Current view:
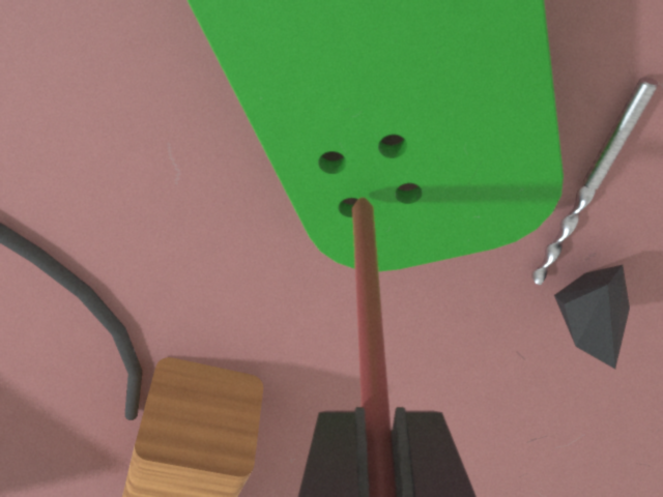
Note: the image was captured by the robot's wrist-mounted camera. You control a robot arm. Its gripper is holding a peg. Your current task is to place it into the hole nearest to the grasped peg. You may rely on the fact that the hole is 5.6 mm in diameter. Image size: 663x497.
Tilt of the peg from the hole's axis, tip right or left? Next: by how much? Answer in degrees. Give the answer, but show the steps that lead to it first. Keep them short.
Tip at (362, 200)
50 mm back along its center line: (376, 428)
If it were straight, that would be at (366, 421)
The difference has a component of 10.7 px right
At about 6.8 px/mm, that's 10.7 / 6.8 = 1.6 mm
Its tail end leans asin(1.6 / 50) = 2° that way, so its tip points left
Answer: left, 2°
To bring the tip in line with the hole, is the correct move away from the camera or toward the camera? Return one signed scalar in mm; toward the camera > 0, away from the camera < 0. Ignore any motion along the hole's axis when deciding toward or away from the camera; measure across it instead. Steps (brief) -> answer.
Tip at (362, 200), hole at (351, 207)
Gap along the axis ≈ 1.7 mm
Pushed straight in, it lands at (362, 195)
Its miss has a component of 12.3 px toward the camera
Scale that way ≈ 3.69 px/mm
Offset = 12.3 / 3.69 = 3.3 mm
Answer: -3.3
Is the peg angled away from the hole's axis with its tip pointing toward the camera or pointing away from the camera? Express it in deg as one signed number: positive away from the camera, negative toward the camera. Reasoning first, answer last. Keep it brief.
Tip at (362, 200)
50 mm back along its center line: (376, 428)
If it were straight, that would be at (366, 421)
The difference has a component of 7.0 px away from the camera
At about 3.46 px/mm, that's 7.0 / 3.46 = 2.0 mm
Its tail end leans asin(2.0 / 50) = 2° that way, so its tip points toward the camera
Answer: -2
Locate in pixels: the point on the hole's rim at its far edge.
(351, 217)
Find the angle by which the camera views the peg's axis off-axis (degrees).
43°
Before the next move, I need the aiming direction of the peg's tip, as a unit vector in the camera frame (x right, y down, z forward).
[0.00, -0.73, 0.68]
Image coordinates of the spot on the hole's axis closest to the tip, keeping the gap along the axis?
(351, 213)
